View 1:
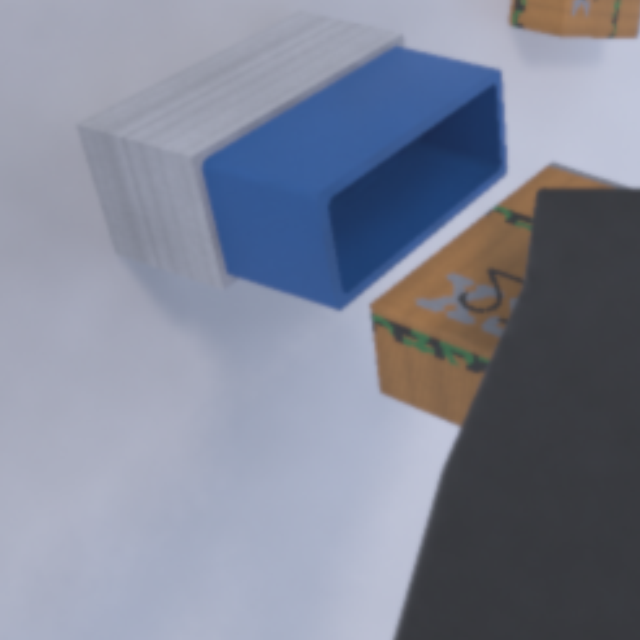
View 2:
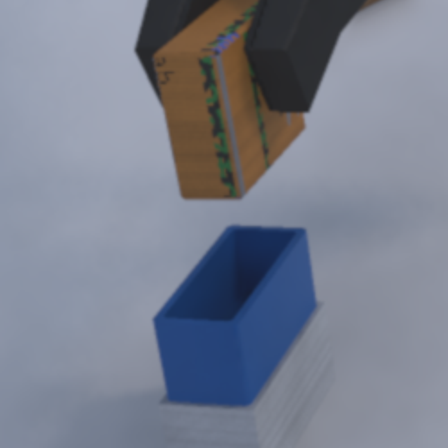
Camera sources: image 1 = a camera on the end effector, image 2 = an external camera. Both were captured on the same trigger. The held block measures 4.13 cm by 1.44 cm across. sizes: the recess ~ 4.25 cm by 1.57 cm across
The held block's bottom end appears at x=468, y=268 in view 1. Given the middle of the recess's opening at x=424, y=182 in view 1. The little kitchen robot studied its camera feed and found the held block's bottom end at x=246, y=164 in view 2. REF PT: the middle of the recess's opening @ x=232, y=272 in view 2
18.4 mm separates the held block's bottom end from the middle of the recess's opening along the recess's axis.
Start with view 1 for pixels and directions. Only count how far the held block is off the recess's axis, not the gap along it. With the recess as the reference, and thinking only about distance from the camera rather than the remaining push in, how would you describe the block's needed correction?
Further from the camera
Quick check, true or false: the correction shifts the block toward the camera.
False
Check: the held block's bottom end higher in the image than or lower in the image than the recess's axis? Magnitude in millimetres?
10.1 mm lower
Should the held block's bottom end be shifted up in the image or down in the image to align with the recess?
Up
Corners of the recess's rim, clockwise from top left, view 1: x=326, y=200, x=496, y=81, x=502, y=168, x=343, y=297
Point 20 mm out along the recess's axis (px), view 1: x=540, y=214
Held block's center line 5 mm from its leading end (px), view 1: x=499, y=280
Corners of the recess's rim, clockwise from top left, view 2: x=233, y=228, x=297, y=231, x=231, y=321, x=162, y=317
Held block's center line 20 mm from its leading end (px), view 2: x=230, y=77
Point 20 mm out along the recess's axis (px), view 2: x=218, y=189
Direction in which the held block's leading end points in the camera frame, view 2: [0.11, 0.87, 0.48]
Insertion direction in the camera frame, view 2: [0.08, 0.85, 0.52]
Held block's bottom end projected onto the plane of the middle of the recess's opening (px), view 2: x=257, y=239
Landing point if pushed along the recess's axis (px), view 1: x=356, y=235
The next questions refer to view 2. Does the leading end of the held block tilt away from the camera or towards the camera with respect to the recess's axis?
Towards
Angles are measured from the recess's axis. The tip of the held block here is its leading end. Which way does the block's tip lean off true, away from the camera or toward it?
Toward
